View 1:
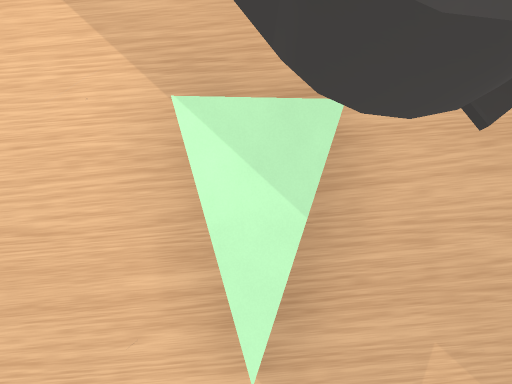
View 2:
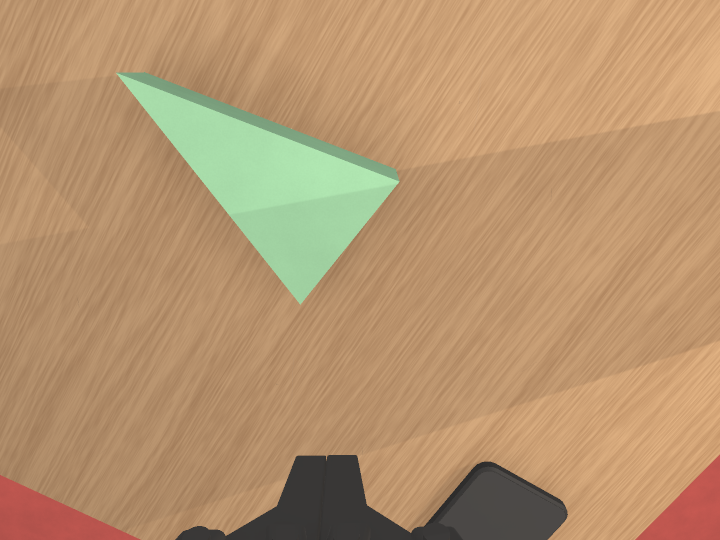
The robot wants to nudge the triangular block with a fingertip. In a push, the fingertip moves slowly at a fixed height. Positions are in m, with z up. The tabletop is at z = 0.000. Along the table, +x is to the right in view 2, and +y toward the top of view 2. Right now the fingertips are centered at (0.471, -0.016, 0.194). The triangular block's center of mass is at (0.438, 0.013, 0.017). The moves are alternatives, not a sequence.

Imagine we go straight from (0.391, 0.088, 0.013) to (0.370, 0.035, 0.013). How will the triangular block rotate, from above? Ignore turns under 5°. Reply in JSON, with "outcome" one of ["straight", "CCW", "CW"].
{"outcome": "CCW"}

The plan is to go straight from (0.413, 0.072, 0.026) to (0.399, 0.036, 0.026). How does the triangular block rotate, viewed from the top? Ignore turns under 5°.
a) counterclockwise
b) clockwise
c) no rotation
a

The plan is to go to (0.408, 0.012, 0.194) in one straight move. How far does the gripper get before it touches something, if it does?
All the way

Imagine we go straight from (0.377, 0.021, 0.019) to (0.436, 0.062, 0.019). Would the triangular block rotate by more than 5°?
Yes

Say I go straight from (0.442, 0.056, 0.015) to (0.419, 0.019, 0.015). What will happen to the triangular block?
It slides, and turns counterclockwise by about 30° (seen from above).

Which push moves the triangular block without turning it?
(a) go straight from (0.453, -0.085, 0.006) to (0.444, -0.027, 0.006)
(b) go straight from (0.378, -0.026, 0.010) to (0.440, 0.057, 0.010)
(a)
